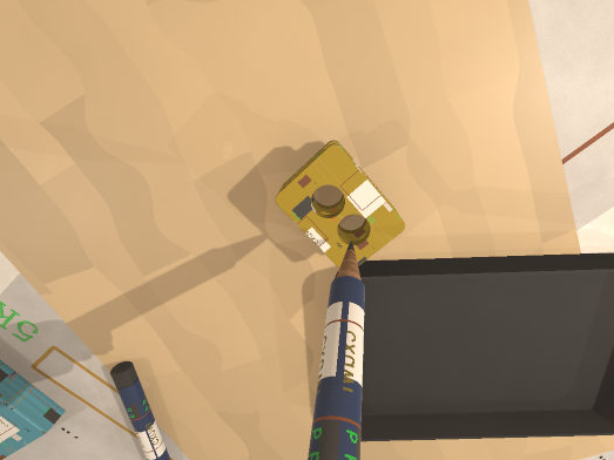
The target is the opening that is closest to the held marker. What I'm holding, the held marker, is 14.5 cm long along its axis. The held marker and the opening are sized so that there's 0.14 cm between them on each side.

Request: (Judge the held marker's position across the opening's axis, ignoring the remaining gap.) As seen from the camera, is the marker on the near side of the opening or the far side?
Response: far

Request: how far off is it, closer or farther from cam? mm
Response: farther, 2.0 mm

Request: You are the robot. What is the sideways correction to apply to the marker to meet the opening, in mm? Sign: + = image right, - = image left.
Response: +2.7 mm

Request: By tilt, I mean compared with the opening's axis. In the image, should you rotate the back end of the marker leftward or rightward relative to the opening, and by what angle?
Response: Rightward, 10°

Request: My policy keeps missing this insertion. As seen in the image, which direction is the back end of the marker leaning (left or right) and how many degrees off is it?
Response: Left, 10 degrees

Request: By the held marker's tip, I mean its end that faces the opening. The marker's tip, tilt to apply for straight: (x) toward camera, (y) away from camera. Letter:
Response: y

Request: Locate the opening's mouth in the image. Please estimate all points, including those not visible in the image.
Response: (353, 230)

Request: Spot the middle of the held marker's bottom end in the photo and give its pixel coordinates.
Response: (351, 242)

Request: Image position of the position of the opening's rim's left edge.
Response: (337, 233)

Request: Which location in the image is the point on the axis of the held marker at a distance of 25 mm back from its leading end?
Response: (348, 275)

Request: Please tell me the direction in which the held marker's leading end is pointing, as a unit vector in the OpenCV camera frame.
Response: [0.10, -0.66, 0.74]

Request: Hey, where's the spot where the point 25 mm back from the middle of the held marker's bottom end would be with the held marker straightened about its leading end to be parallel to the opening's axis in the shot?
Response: (354, 261)

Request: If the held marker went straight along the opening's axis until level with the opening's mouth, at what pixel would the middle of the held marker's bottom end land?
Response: (349, 234)
